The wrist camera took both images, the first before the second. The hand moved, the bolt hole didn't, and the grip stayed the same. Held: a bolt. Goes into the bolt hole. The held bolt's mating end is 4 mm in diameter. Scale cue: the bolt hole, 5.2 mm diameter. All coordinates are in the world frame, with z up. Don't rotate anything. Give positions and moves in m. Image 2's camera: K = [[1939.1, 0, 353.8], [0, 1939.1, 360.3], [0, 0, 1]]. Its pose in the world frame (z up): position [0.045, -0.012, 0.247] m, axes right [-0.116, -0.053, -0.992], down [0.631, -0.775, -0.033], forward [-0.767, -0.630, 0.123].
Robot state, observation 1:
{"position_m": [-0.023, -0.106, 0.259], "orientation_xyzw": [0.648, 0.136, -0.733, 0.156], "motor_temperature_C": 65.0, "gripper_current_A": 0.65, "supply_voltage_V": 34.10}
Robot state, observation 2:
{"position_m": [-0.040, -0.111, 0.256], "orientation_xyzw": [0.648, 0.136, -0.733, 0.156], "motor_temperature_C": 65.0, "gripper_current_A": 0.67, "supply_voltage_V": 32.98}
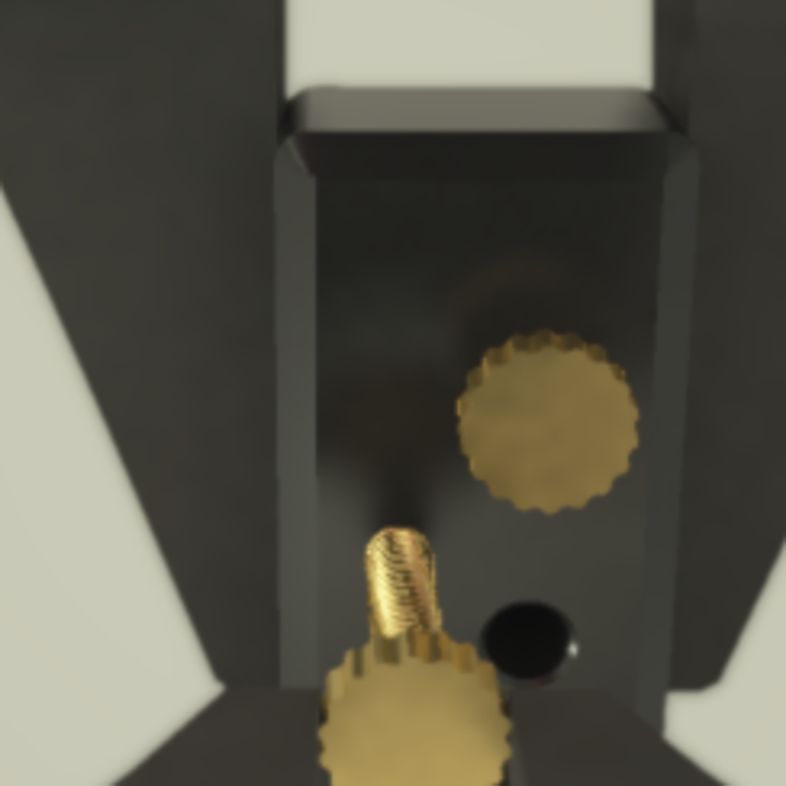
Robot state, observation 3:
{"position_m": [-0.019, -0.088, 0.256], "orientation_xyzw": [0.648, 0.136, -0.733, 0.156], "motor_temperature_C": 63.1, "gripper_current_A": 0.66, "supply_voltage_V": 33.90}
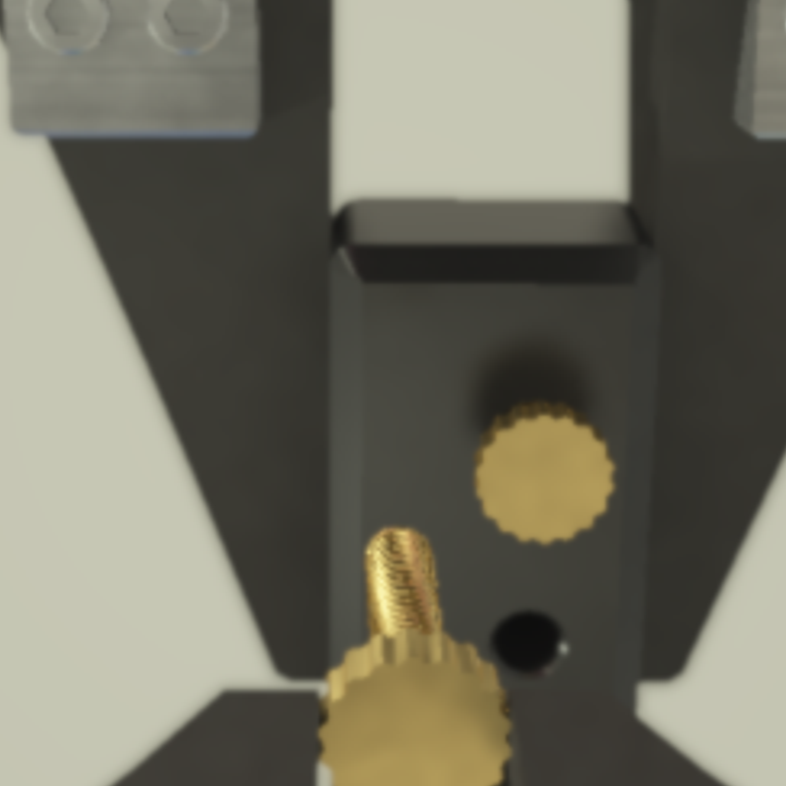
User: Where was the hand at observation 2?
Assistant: [-0.040, -0.111, 0.256]
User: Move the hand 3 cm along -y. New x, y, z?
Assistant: [-0.019, -0.118, 0.256]
